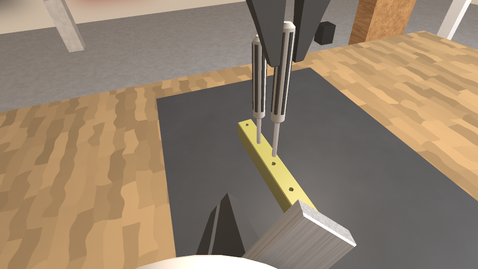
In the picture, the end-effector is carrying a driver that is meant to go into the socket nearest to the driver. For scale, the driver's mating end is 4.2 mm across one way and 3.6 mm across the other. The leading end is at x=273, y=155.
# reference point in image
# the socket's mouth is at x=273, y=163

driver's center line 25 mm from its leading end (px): x=276, y=134
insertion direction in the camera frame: [0.05, 0.75, 0.66]
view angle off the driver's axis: 49 degrees
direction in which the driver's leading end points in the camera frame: [0.01, 0.81, 0.59]
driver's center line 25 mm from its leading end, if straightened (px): x=275, y=135
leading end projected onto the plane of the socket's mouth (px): x=273, y=163
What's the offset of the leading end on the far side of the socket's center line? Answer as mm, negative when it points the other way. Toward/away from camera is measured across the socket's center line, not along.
0.5
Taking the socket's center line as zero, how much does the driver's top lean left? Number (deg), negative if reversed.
-1
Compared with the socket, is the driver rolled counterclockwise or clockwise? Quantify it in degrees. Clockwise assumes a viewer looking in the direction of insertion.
Unclear from this view: probably between 64 degrees clockwise and 7 degrees counterclockwise. I'd look again from closer, or from another side.
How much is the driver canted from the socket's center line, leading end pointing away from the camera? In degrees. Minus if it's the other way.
-5
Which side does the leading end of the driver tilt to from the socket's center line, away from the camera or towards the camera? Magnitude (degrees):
5 degrees towards
